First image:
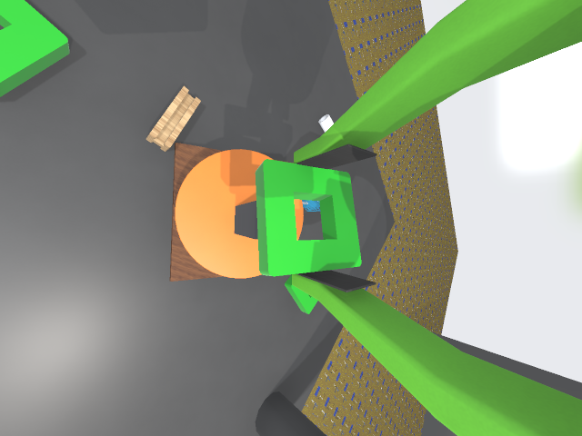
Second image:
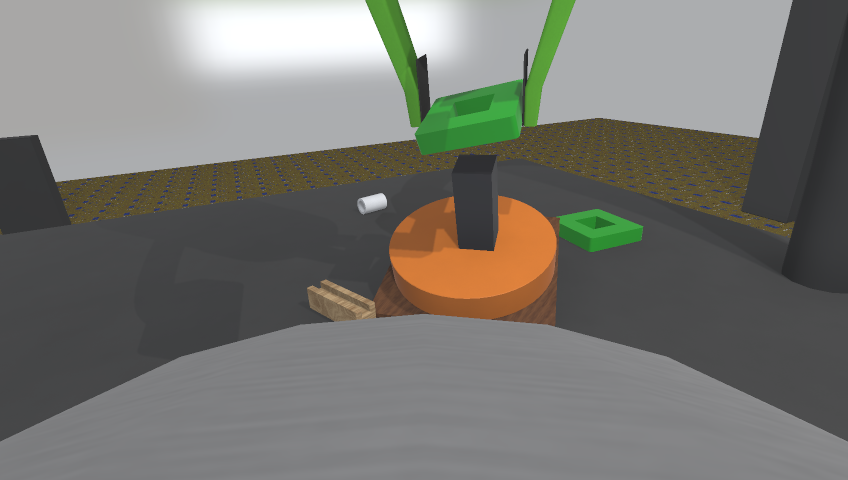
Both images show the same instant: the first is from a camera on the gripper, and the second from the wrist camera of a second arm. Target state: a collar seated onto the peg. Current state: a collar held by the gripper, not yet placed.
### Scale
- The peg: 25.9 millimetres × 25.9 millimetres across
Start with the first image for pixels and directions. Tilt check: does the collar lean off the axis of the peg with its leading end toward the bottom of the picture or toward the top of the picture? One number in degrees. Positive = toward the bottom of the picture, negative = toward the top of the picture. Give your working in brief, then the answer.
Leading end at [303, 220]
10 mm back along its center line: [312, 217]
If it were straight, that would be at [312, 220]
The difference has a component of 3.2 px toward the top of the picture
At about 1.68 px/mm, that's 3.2 / 1.68 = 1.9 mm
Its tail end leans asin(1.9 / 10) = 11° that way, so its leading end points toward the bottom of the picture
Answer: 11

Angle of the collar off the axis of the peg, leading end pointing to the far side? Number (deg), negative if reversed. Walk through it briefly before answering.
Leading end at [303, 220]
10 mm back along its center line: [312, 217]
If it were straight, that would be at [312, 220]
The difference has a component of 0.1 px to the far side
At about 1.42 px/mm, that's 0.1 / 1.42 = 0.1 mm
Its tail end leans asin(0.1 / 10) = 1° that way, so its leading end points to the near side
Answer: -1

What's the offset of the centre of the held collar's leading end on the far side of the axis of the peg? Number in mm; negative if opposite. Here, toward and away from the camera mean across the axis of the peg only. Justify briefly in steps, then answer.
The first image: leading end at [303, 220], peg at [273, 220]
The second image: leading end at [475, 126], peg at [474, 164]
Let g be the gap along the axis, d the offset away from the first image's camera, and s the offset downward in the first image
s ≈ 0.0 mm
In the first image it looks 19.5 mm out along the axis: 0.38 g + 0.93 d = 19.5
In the second image it looks 24.4 mm out along the axis: 0.88 g + 0.47 d - 0.08 s = 24.4
Solving: g = 21.1 mm, d = 12.3 mm
Answer: 12.3

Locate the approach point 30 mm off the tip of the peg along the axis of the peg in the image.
[293, 220]

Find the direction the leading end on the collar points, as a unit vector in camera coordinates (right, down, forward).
[-0.46, 0.20, 0.87]

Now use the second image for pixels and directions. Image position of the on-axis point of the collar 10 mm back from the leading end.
[472, 111]

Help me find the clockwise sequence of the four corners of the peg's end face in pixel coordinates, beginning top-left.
[459, 154], [496, 155], [491, 174], [451, 173]

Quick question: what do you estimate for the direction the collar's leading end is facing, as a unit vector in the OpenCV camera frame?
[0.30, 0.78, 0.54]

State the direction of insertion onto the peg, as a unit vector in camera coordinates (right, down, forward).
[0.12, 0.78, 0.61]

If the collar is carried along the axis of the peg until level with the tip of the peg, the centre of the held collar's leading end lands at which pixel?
[477, 155]

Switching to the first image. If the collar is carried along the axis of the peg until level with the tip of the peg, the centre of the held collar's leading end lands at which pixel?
[288, 220]
